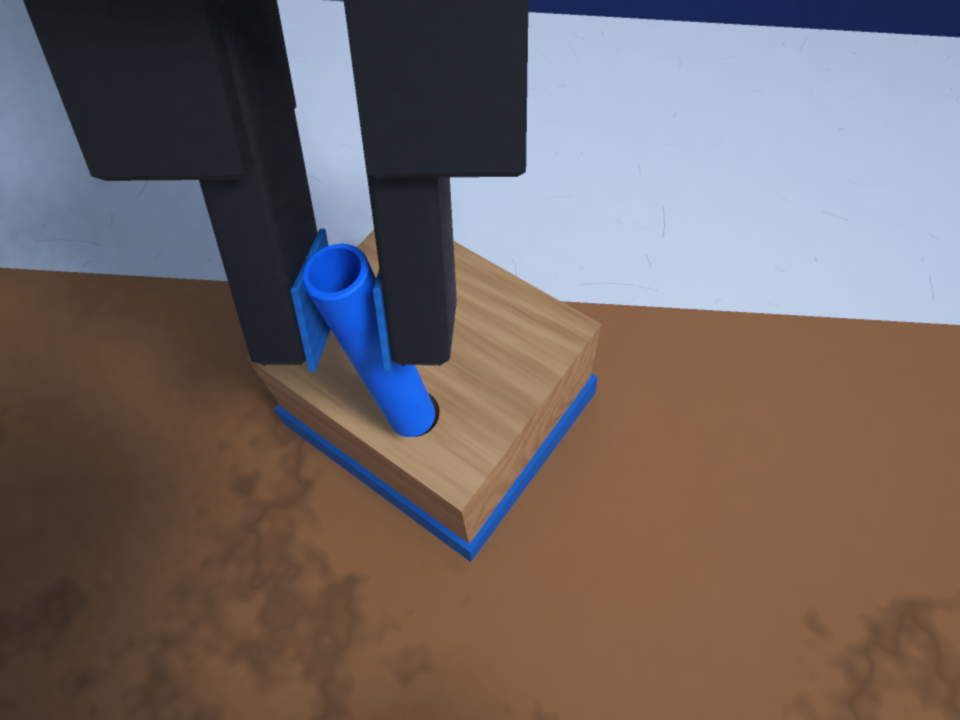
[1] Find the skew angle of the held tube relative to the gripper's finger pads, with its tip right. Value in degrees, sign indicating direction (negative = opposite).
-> 5
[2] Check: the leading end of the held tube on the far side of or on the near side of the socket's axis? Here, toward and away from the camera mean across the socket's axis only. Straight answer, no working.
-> Near side
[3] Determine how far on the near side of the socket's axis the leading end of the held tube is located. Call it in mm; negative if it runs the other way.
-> 3
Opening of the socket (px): (414, 413)
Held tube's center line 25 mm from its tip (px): (382, 359)
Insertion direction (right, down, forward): [0.04, 0.48, 0.88]
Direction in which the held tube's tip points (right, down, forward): [0.13, 0.47, 0.87]
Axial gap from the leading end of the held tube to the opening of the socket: 6 mm
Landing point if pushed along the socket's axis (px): (415, 426)
